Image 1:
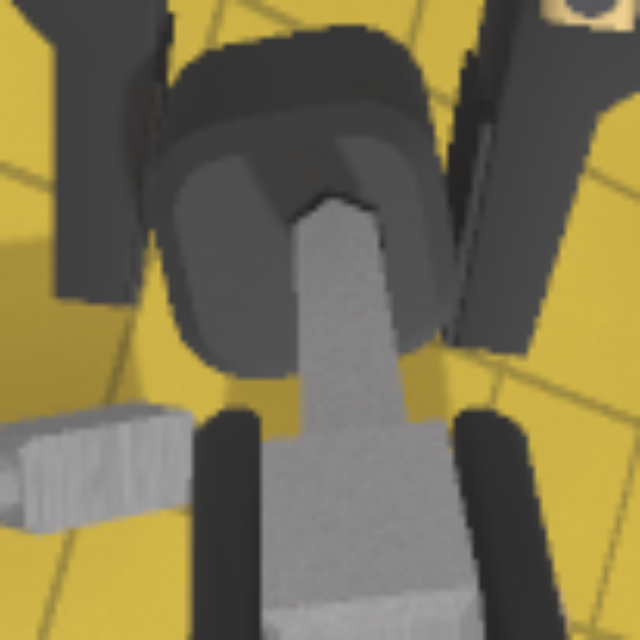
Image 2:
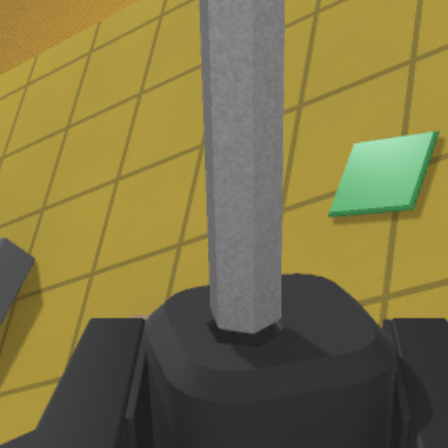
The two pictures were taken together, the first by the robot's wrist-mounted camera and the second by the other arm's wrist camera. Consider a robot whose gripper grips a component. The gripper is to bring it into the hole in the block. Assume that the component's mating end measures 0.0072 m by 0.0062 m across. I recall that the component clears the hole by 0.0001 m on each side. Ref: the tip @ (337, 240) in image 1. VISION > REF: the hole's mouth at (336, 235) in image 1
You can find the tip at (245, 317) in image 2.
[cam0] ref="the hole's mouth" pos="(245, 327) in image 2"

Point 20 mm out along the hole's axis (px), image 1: (342, 346)
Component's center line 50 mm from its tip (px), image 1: (363, 511)
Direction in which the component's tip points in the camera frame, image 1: [0.02, -0.31, 0.95]
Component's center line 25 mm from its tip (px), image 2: (242, 65)
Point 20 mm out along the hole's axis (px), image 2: (242, 127)
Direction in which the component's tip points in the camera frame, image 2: [0.00, 0.80, 0.60]
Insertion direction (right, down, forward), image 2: [0.00, 0.85, 0.53]
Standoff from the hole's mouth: 1.2 mm
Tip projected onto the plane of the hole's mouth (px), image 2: (245, 328)
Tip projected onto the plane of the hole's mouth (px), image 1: (336, 234)

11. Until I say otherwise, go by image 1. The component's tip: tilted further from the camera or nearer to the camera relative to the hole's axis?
Further

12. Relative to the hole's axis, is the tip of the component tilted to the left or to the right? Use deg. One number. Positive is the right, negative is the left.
-1

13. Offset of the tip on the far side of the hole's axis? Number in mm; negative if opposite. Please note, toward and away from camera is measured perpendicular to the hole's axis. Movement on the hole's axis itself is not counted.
-0.1

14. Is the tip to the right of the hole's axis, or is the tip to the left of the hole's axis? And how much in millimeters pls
0.0 mm
